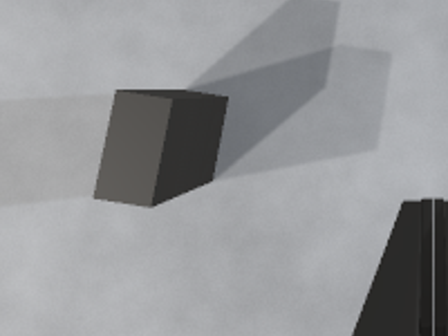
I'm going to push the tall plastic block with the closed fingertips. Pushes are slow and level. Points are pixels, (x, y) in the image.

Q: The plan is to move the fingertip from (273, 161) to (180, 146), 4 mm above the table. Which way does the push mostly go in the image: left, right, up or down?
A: left

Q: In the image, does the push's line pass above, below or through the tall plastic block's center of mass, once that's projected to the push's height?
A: Below it

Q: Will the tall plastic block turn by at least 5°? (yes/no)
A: yes
